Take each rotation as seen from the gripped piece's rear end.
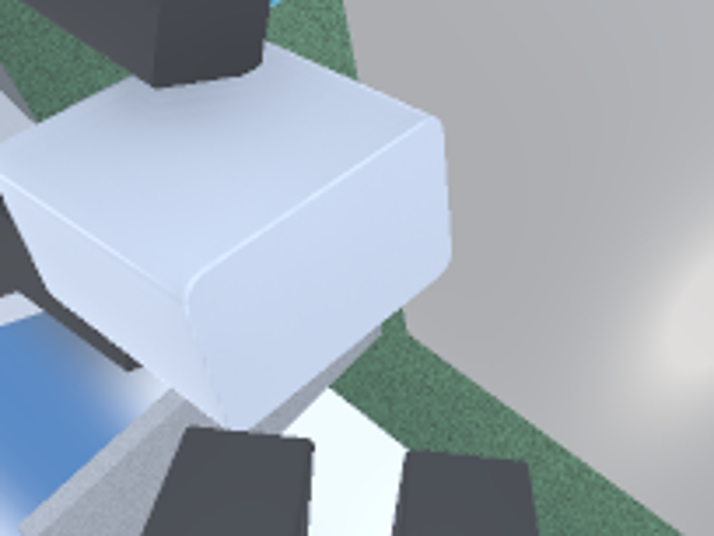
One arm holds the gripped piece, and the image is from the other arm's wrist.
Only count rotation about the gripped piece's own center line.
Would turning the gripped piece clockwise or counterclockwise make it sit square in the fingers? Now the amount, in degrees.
counterclockwise, 20°
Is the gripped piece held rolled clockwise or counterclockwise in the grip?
clockwise
